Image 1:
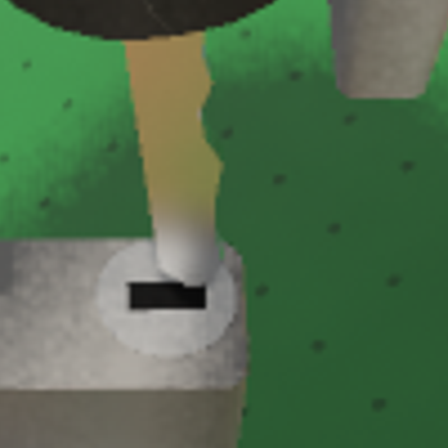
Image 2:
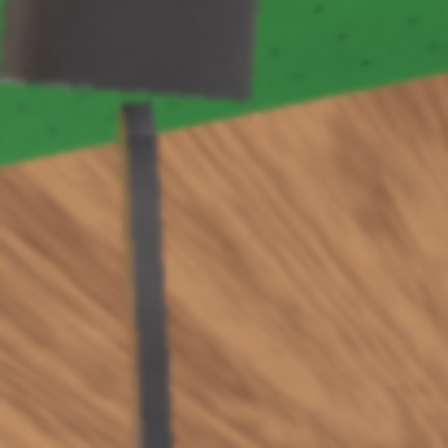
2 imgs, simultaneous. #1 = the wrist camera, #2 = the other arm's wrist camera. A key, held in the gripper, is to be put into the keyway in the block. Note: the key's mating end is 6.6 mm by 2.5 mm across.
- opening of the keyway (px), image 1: (166, 296)
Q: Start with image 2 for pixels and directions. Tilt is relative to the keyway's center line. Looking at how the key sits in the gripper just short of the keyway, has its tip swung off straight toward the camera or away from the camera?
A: Its tip has swung 6.5° away from the camera.
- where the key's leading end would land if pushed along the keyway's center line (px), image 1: (198, 279)
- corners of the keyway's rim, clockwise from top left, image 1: (126, 282), (204, 282), (206, 310), (127, 310)
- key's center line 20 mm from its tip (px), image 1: (178, 123)
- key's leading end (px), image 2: (135, 102)
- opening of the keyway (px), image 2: (119, 91)
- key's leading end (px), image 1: (198, 274)
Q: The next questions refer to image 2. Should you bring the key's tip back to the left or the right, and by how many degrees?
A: The right, 7.2°
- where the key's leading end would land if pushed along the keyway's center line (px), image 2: (135, 92)
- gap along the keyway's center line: 0.08 cm
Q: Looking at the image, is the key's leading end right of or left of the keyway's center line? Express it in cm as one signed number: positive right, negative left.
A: 0.13
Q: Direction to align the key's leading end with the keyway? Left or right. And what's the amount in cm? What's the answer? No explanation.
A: 0.13 cm left
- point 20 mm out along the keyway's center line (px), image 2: (100, 342)
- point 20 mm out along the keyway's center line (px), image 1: (175, 165)
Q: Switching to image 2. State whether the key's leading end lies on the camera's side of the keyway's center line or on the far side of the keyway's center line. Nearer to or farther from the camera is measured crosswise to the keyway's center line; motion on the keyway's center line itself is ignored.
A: far side
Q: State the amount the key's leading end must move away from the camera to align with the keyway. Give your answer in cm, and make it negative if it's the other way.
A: -0.32
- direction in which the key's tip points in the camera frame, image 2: [-0.04, -0.99, 0.15]
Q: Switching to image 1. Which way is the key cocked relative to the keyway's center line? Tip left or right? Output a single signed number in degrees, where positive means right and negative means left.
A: 8.1
